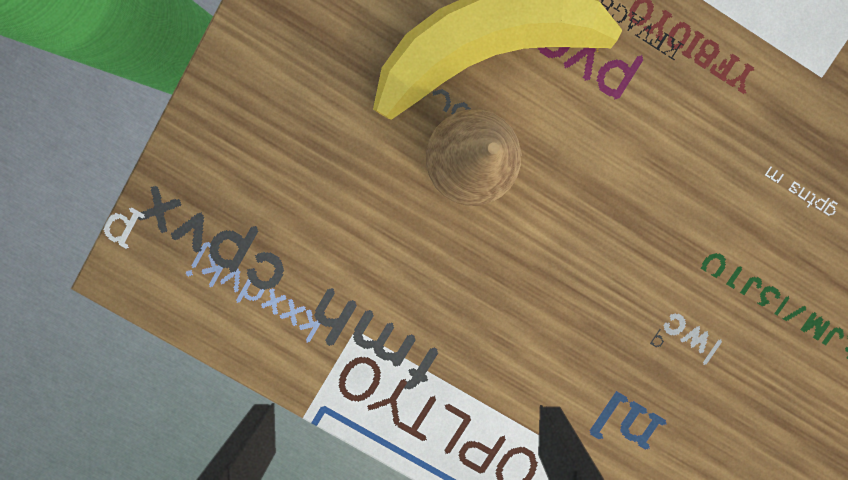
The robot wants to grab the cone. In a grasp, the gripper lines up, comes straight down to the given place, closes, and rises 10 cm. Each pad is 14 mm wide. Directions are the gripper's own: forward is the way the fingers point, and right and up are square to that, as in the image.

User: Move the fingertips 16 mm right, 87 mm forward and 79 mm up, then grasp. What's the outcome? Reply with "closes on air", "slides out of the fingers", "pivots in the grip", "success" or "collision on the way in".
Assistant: success

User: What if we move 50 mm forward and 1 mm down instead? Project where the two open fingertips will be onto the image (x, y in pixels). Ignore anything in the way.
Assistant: (315, 363) and (507, 365)

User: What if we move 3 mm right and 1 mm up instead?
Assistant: (286, 424) and (550, 426)
